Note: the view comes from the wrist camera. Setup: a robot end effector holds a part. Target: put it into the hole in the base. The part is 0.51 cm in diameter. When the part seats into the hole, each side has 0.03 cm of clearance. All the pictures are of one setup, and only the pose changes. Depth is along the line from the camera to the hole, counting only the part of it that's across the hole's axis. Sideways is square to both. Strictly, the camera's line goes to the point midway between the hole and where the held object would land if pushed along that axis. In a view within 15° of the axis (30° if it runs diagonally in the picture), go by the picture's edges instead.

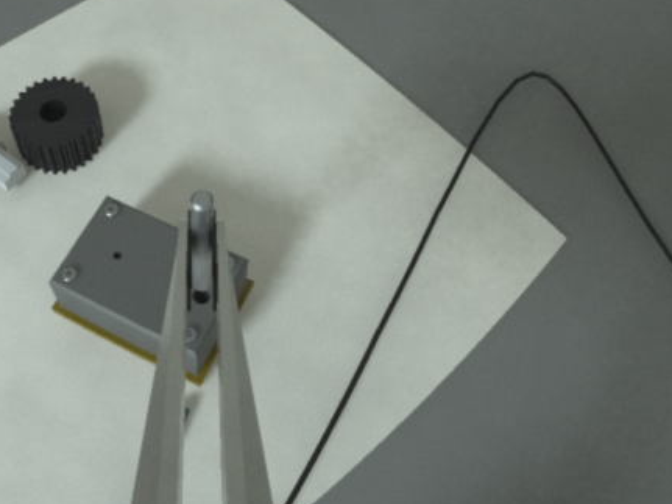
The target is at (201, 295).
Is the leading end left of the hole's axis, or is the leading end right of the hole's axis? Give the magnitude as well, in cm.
0.01 cm right

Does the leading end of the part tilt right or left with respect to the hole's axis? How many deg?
0.1° left

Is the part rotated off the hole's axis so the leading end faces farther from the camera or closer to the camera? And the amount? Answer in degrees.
4.9° farther

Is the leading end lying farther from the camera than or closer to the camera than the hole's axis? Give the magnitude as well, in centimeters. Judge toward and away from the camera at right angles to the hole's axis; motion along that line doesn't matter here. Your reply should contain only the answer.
0.37 cm closer

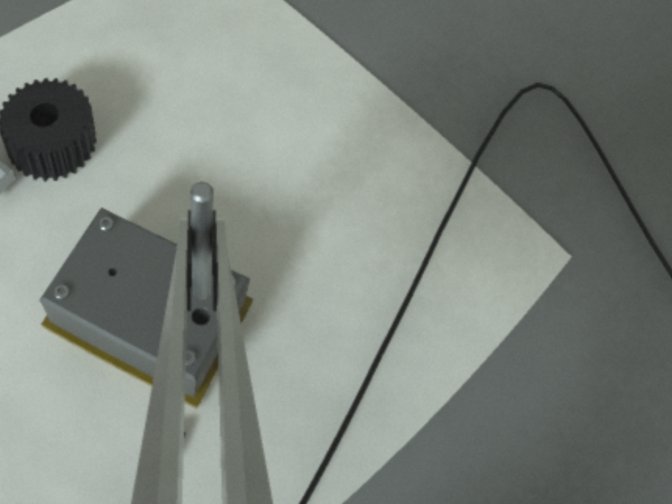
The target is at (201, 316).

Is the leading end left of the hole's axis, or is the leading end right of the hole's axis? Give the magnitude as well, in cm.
0.04 cm left

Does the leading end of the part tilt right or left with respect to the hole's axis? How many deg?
2.1° right

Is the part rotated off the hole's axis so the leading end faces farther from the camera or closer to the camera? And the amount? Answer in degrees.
0.6° closer

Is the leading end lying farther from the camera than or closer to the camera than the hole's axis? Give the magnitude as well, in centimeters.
0.32 cm farther

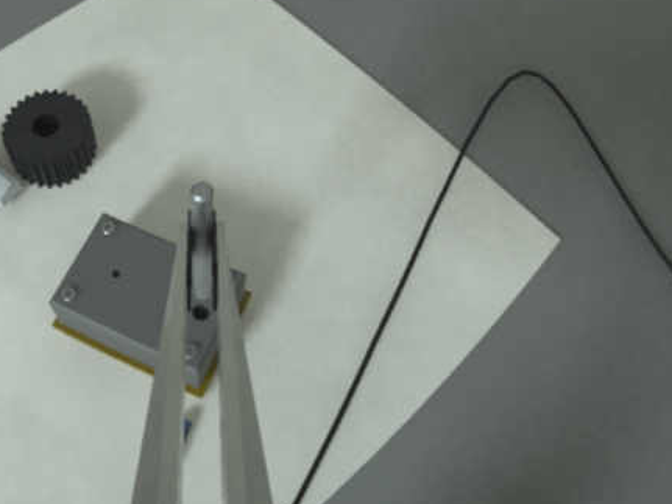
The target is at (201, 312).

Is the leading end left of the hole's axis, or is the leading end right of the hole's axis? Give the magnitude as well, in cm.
0.03 cm right

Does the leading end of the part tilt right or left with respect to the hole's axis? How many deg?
0.0°

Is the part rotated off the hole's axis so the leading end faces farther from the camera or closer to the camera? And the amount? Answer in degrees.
1.8° closer

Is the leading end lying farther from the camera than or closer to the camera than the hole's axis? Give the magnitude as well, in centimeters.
0.18 cm closer

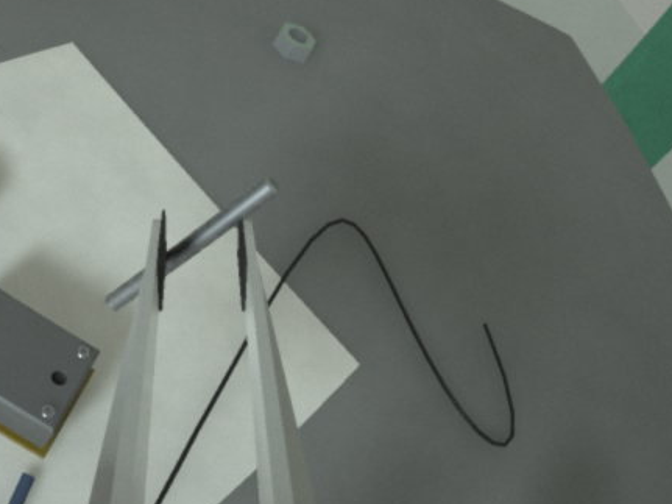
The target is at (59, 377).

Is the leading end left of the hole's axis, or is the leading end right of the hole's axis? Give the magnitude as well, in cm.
0.19 cm right

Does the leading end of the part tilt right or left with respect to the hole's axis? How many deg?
17.8° left

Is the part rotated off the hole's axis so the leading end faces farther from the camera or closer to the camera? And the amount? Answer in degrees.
17.9° closer

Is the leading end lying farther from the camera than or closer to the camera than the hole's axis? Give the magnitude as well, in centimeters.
0.32 cm closer

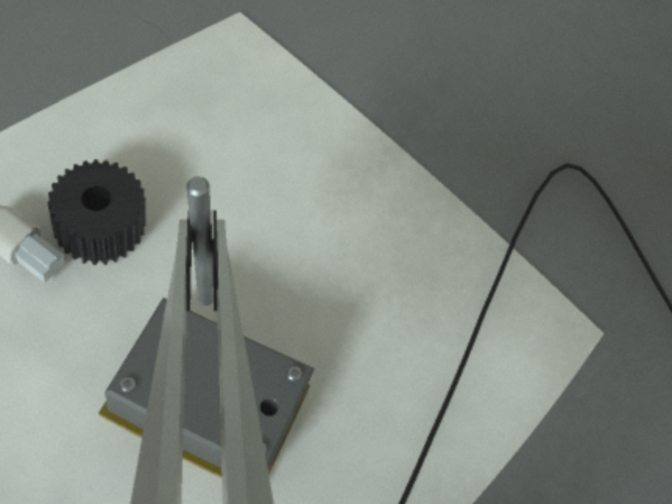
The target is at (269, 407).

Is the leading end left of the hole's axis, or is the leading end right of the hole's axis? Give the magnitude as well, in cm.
2.88 cm left

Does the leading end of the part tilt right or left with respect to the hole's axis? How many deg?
5.9° right

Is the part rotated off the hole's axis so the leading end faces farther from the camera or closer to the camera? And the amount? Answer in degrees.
2.3° farther

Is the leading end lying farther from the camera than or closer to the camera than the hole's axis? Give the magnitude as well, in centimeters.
1.79 cm farther

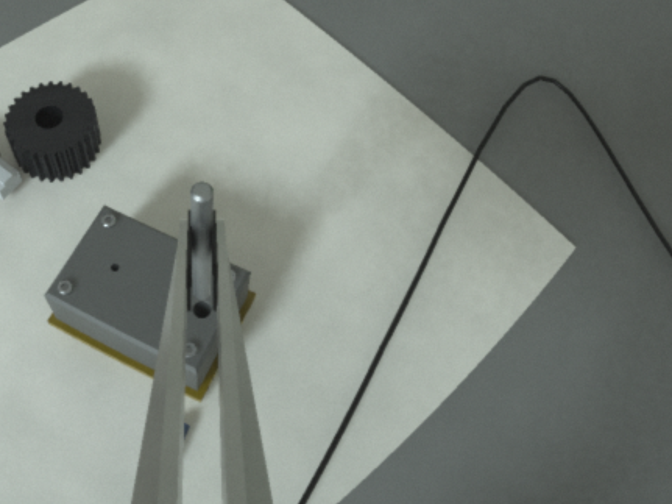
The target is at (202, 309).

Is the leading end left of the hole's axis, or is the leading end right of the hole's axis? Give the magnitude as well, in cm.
0.00 cm

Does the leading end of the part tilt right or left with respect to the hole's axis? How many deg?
0.0°

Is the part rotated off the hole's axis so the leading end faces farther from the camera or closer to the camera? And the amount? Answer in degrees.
0.0°

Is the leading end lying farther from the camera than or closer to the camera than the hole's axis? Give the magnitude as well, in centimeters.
0.00 cm

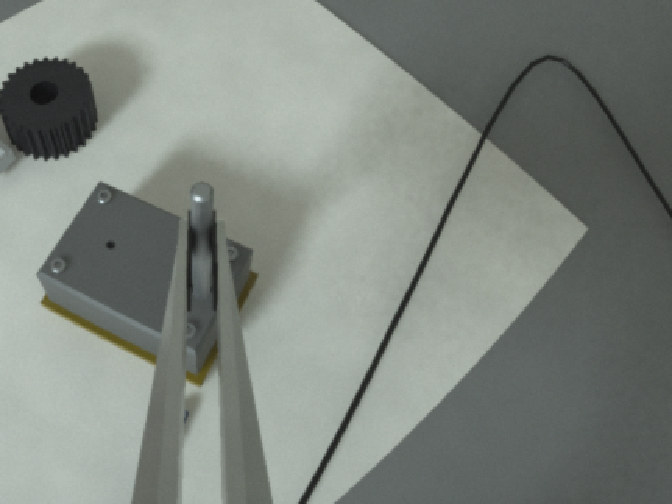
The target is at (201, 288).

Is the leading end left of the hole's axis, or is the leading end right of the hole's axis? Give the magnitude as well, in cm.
0.01 cm right

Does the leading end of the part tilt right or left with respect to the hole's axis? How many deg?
0.0°

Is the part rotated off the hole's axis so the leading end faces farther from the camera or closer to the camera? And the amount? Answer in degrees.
0.0°

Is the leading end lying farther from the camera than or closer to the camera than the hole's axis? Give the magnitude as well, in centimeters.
0.20 cm closer

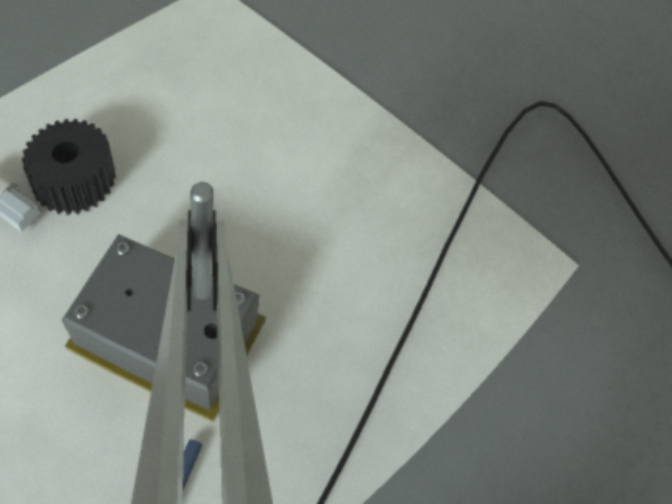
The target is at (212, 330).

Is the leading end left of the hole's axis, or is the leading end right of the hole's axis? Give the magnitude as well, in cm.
0.25 cm left

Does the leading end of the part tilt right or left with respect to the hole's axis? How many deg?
1.7° left

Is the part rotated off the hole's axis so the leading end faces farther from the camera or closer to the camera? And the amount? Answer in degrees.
4.0° farther

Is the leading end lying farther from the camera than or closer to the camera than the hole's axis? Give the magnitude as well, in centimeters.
0.17 cm farther
